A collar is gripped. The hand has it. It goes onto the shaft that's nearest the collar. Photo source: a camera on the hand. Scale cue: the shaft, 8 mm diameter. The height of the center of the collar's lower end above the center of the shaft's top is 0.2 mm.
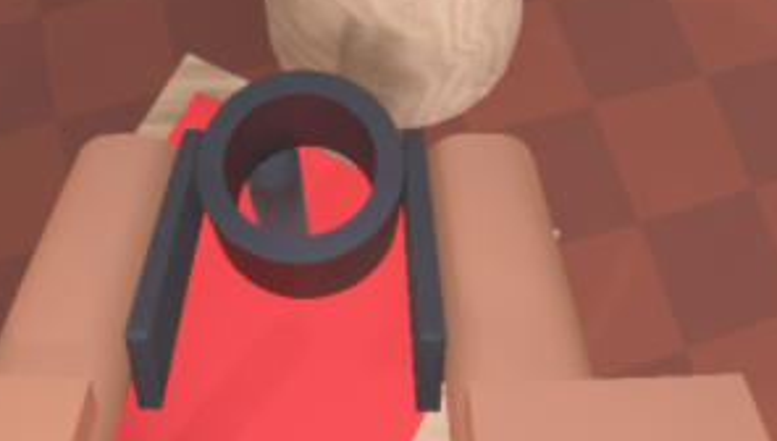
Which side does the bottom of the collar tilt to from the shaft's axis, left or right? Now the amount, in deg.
0 degrees
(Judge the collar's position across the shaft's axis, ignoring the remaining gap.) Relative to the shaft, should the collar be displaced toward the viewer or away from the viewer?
Away from the viewer
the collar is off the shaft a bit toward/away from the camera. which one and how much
toward, 8 mm
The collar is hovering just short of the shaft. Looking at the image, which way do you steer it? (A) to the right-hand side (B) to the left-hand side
B
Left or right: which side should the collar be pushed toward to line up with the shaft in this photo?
left
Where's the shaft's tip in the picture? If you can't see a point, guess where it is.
(269, 156)
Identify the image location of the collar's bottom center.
(306, 210)
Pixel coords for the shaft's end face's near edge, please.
(272, 172)
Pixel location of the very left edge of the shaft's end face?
(252, 159)
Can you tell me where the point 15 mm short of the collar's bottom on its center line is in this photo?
(300, 165)
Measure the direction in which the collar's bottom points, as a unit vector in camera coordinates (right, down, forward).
[0.00, 0.36, 0.93]
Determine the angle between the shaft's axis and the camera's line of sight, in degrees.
23 degrees
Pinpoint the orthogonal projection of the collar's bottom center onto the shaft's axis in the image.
(269, 156)
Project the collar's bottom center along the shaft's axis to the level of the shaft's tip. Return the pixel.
(306, 210)
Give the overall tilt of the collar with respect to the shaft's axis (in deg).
0 degrees
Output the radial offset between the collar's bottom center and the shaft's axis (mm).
9 mm
